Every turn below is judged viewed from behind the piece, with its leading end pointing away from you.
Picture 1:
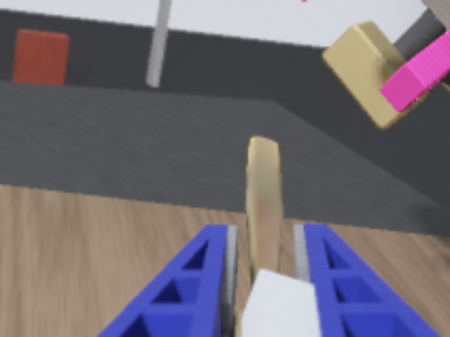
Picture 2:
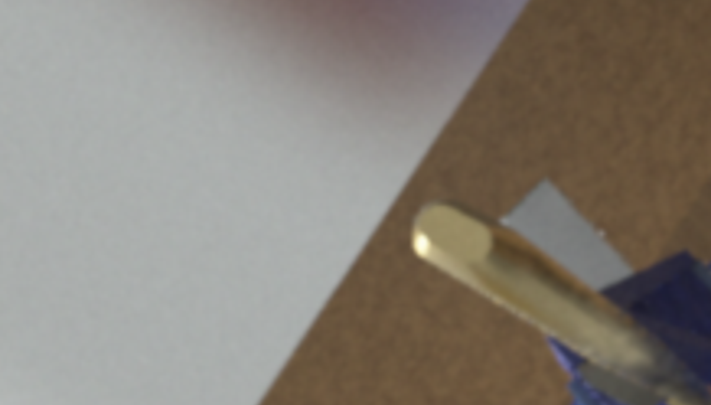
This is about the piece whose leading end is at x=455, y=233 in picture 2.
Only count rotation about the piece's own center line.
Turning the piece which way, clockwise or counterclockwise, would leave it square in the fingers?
Counterclockwise
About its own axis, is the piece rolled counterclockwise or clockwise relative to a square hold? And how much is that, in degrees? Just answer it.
Clockwise, 19°
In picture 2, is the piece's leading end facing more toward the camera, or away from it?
Toward
